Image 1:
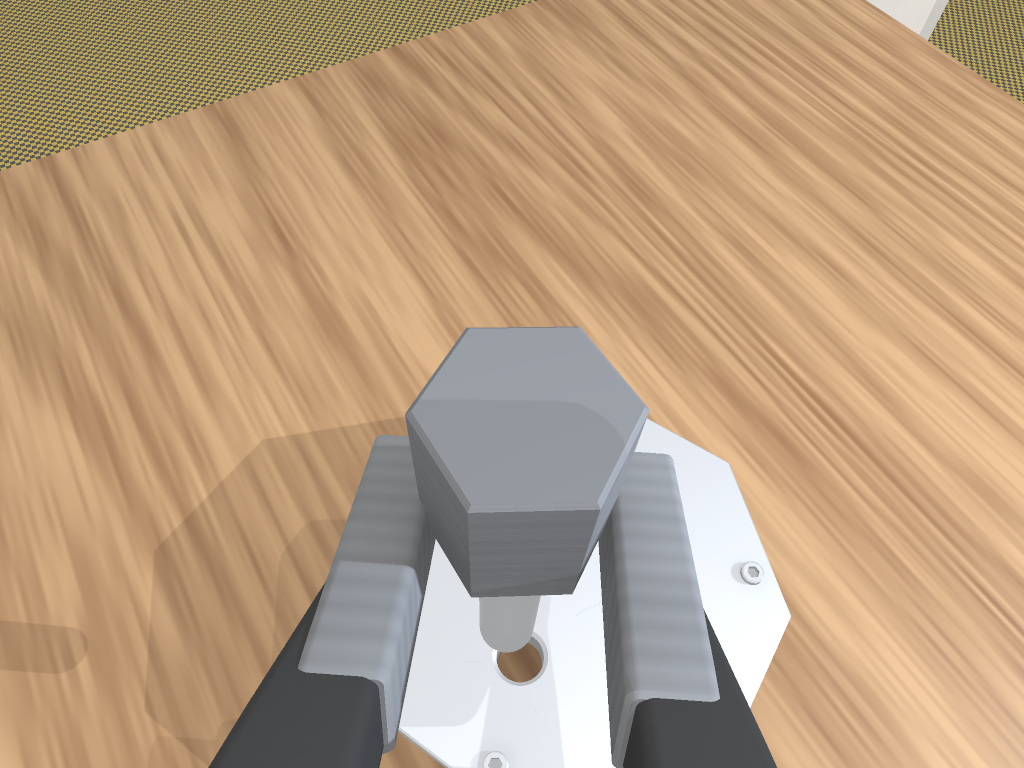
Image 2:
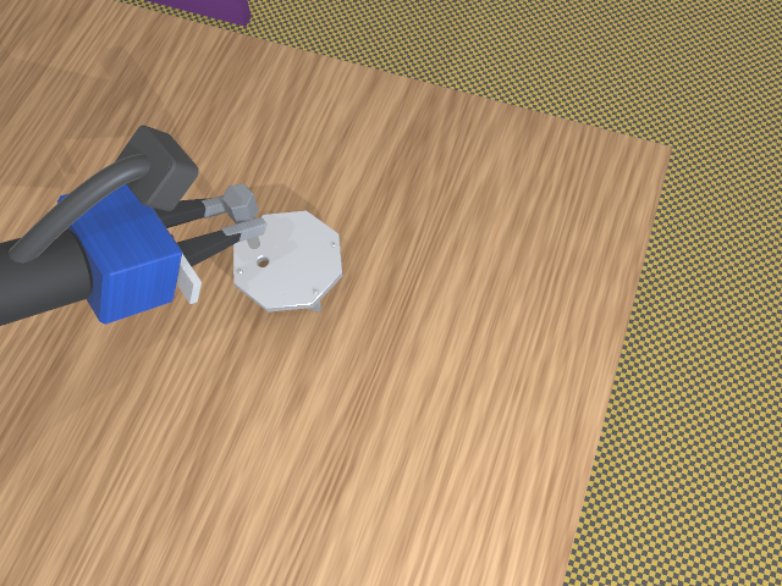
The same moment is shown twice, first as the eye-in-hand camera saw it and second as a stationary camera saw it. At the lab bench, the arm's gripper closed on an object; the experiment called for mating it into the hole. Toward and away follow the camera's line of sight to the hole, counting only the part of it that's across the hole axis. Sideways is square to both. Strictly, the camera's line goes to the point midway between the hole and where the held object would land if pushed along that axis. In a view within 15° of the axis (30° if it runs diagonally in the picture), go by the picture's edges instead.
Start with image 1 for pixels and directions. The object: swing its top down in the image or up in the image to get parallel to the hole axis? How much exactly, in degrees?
0 deg
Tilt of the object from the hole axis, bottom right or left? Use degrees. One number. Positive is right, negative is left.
-1
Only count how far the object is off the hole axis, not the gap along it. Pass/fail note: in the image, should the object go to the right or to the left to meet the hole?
To the right
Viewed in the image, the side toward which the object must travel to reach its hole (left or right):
Right
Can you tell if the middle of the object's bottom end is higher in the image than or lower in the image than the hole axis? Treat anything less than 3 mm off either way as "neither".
neither
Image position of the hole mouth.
(520, 656)
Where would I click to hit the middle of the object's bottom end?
(506, 625)
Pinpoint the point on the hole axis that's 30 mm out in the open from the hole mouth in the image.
(525, 612)
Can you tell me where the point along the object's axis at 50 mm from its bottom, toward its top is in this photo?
(519, 504)
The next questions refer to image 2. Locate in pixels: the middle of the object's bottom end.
(254, 244)
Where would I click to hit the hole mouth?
(262, 261)
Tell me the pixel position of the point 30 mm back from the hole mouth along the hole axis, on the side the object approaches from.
(256, 243)
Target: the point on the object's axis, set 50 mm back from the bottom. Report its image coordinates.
(242, 211)
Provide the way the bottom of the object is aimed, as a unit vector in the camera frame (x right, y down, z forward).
[0.02, 0.43, 0.90]
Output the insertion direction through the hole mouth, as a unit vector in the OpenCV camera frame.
[0.02, 0.44, 0.90]
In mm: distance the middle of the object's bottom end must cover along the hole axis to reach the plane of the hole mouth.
25 mm
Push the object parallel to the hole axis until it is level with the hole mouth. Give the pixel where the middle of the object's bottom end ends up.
(259, 259)
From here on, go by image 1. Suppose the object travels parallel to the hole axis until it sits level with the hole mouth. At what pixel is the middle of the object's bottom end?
(505, 659)
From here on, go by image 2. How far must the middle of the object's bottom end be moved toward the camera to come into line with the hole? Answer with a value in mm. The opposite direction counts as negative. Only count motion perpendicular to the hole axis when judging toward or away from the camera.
+3
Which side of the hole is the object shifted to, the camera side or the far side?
The far side, 3 mm.
